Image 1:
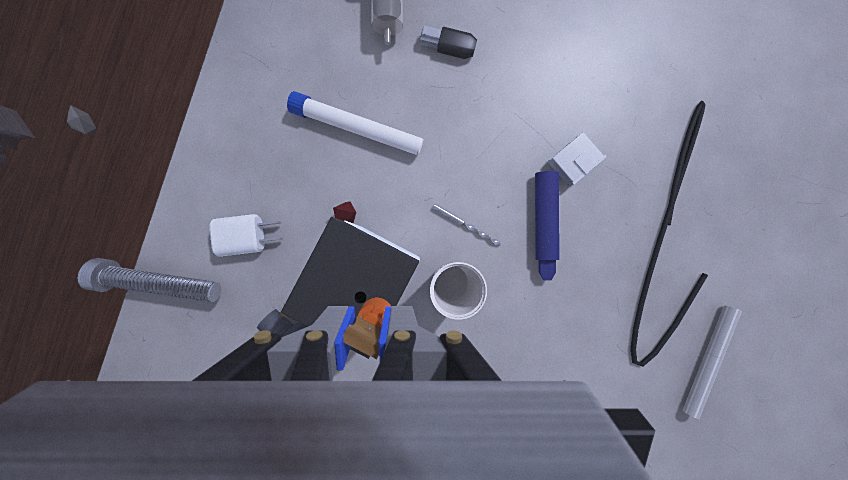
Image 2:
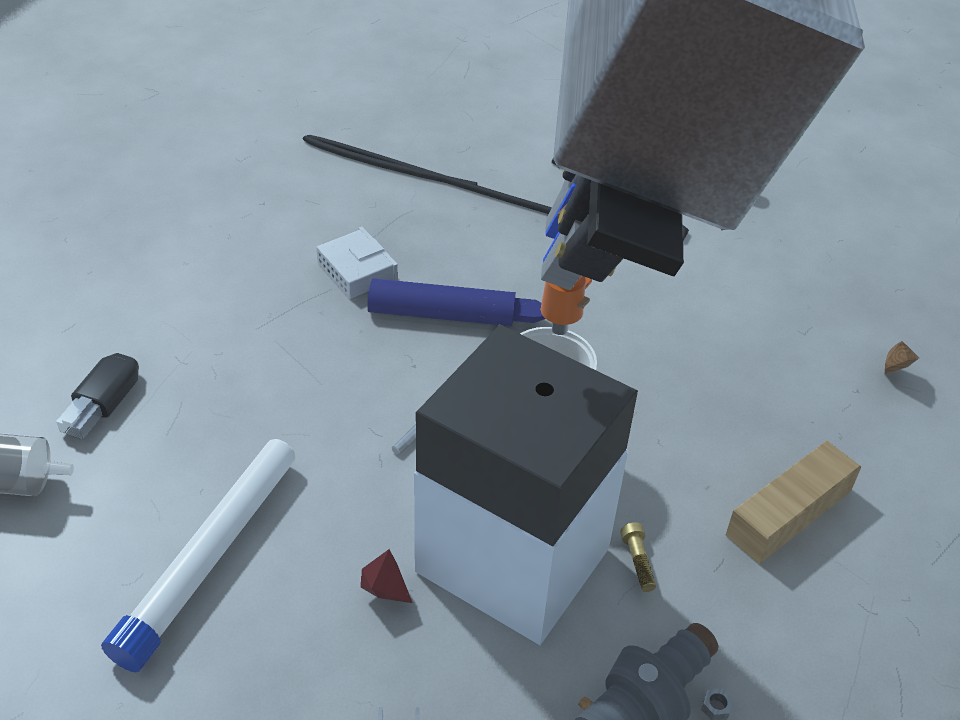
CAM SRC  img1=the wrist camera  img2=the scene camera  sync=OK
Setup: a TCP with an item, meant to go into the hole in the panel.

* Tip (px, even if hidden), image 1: [378, 310]
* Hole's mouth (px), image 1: [360, 297]
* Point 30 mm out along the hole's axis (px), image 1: [348, 308]
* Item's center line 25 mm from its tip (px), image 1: [372, 322]
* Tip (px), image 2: [559, 329]
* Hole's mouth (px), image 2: [544, 389]
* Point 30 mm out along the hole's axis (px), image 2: [551, 326]
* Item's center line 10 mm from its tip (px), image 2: [562, 307]
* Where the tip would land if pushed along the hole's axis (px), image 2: [555, 366]
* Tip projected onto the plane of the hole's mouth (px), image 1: [382, 303]
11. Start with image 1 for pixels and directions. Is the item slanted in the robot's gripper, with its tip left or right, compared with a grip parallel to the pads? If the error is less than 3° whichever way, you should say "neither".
neither
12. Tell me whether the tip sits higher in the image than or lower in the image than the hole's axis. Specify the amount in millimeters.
3.1 mm lower
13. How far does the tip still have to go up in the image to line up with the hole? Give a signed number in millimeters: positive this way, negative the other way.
3.1
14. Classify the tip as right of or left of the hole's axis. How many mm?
11.6 mm right
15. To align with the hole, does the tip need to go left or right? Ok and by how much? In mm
11.6 mm left
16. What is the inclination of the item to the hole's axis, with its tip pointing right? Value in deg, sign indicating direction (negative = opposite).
-1
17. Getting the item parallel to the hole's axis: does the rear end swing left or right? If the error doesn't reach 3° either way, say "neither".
neither
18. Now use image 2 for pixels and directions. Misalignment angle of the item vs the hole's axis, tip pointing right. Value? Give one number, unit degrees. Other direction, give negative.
0
